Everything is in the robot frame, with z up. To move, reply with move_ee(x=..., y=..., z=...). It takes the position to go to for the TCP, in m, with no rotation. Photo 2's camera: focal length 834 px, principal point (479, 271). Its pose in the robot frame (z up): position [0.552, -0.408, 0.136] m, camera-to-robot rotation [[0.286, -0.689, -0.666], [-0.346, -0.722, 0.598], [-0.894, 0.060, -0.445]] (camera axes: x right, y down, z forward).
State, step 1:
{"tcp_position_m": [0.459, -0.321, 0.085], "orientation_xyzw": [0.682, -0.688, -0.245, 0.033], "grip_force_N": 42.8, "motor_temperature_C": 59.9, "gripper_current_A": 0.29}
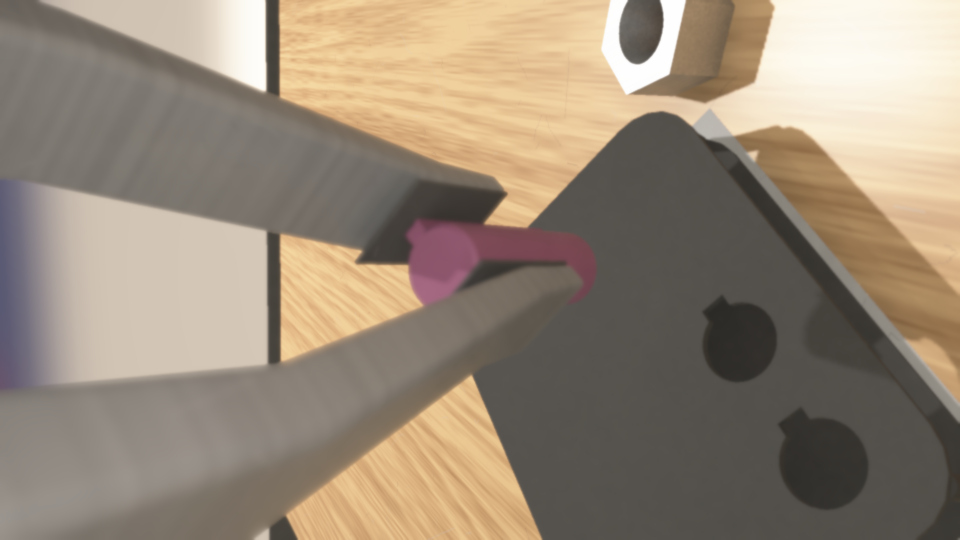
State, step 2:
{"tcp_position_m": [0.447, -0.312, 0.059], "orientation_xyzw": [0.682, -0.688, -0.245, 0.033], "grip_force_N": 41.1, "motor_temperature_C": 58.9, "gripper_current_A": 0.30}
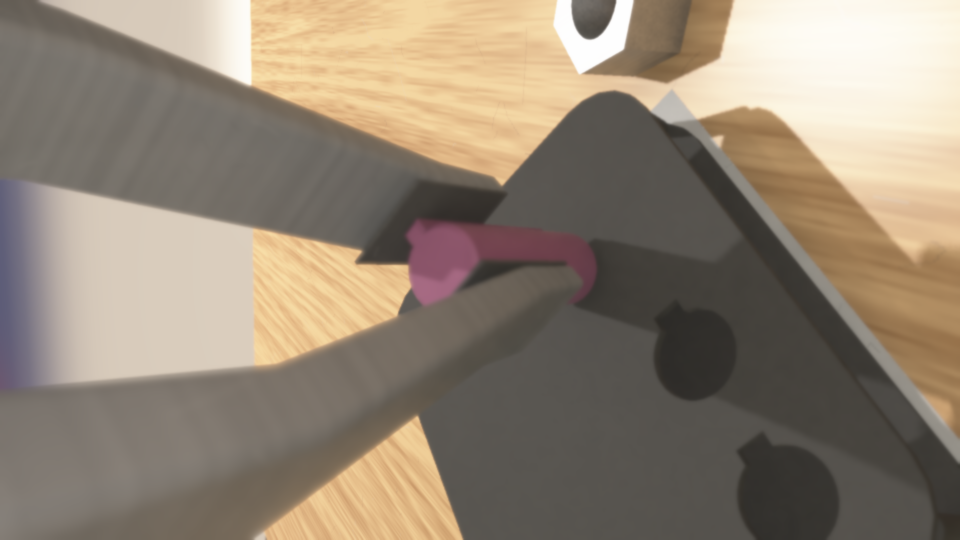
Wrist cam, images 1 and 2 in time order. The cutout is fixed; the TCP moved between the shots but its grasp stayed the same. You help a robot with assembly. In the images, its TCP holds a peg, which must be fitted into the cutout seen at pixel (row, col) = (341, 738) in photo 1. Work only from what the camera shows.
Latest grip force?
41.1 N

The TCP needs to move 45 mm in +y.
move_ee(x=0.447, y=-0.267, z=0.059)
